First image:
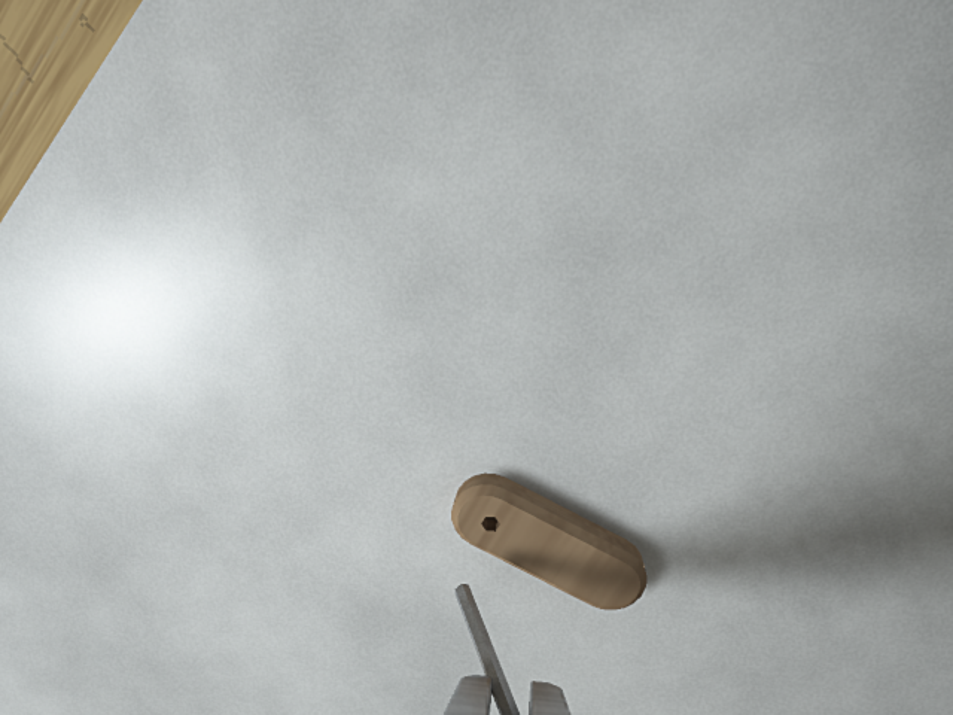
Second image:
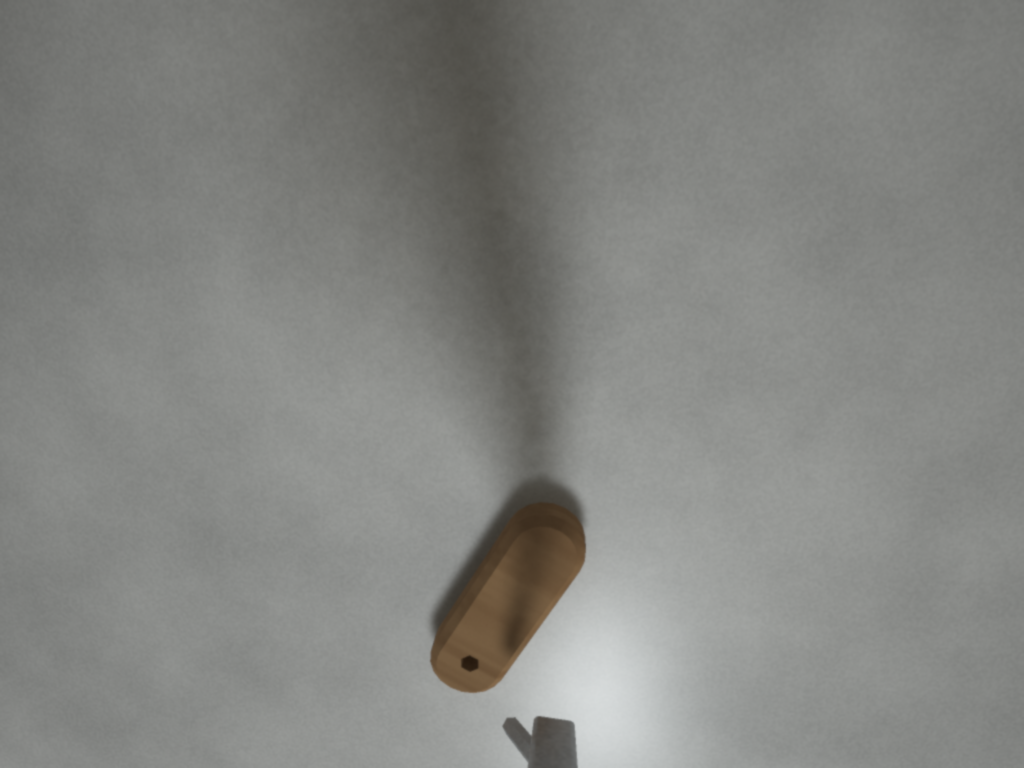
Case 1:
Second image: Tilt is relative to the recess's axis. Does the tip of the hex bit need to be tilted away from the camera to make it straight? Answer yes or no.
no
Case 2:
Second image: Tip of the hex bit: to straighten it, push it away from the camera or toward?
Toward
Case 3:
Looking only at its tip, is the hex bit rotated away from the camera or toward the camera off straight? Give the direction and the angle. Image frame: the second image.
Away from the camera, 30°
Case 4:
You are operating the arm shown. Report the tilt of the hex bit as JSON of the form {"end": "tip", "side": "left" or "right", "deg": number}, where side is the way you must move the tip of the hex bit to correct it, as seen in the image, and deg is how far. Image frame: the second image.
{"end": "tip", "side": "right", "deg": 16}
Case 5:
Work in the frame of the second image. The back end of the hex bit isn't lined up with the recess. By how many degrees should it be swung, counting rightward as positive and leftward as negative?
-16°
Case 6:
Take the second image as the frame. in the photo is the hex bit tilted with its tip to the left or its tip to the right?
left
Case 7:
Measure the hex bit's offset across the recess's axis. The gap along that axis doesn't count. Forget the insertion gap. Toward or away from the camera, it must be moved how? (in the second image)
Toward the camera
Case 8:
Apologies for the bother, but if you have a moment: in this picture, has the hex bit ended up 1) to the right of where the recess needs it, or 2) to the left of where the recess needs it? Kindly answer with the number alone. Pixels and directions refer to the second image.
1
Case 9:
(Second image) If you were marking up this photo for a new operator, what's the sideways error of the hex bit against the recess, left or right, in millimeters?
Right, 10.2 mm
